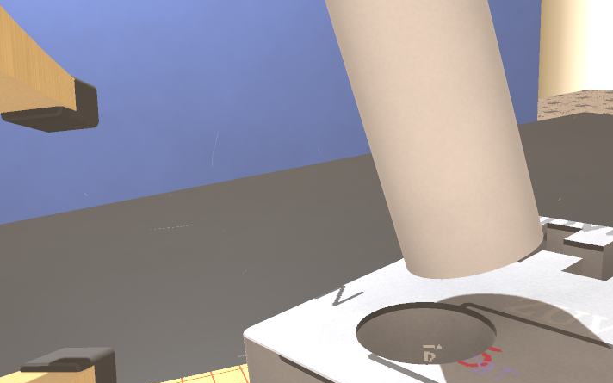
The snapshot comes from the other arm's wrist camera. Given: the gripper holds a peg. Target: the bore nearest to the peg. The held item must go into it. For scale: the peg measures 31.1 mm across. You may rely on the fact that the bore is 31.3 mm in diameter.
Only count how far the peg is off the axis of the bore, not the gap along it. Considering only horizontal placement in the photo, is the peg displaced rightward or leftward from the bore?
It's displaced rightward.
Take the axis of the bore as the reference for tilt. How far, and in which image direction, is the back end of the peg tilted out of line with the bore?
13.4° to the left
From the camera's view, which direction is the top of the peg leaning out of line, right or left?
Left
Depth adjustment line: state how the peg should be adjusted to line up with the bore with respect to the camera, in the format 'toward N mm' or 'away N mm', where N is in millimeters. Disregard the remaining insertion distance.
toward 12.6 mm
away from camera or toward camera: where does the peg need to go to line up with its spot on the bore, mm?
toward camera, 12.6 mm
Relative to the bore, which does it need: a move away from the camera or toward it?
toward
